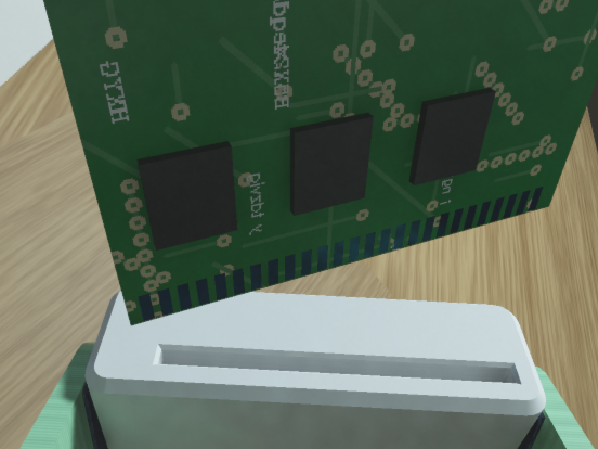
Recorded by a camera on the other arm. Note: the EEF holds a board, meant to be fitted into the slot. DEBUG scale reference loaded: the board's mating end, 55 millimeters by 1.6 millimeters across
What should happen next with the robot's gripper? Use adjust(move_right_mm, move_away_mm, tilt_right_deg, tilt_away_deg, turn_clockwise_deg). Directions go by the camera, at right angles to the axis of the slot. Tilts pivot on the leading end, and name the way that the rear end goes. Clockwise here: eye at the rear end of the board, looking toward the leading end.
adjust(-0.5, 4.6, 3, -1, 24)
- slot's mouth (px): (336, 363)
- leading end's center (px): (360, 256)
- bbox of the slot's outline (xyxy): [157, 347, 516, 381]
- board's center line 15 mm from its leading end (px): (373, 144)
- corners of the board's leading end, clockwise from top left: (135, 314), (535, 202), (544, 209), (138, 325)
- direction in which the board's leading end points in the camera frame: [0.01, 0.76, 0.65]
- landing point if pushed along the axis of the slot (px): (335, 388)
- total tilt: 4°
